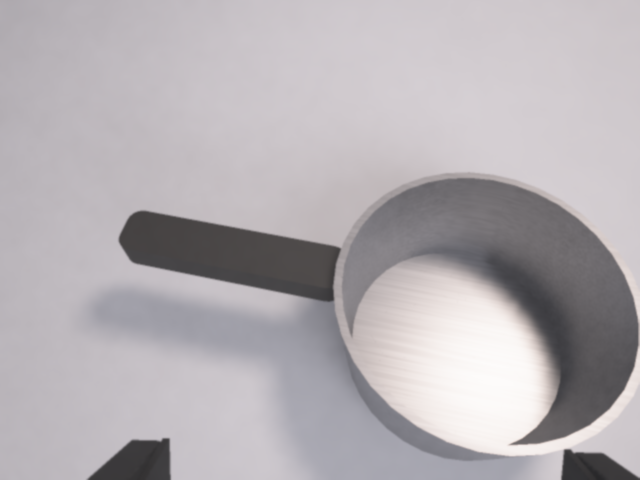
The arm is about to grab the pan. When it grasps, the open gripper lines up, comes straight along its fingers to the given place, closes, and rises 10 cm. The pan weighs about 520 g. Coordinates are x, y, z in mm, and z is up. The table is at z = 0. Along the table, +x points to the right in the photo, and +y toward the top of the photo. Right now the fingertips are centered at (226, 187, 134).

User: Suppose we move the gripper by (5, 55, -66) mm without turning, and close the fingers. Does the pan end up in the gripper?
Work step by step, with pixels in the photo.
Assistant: Open fingertips: (246, 343) and (472, 349)
Their height above the table: 68 mm
Way in: clear.
The fingers overlap it by 1 mm from their tips.
They meet a corner or a slope.
That's too steep for friction to hold.
Answer: No

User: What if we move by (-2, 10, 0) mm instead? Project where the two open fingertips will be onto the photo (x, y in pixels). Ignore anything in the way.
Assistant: (168, 421) and (540, 431)
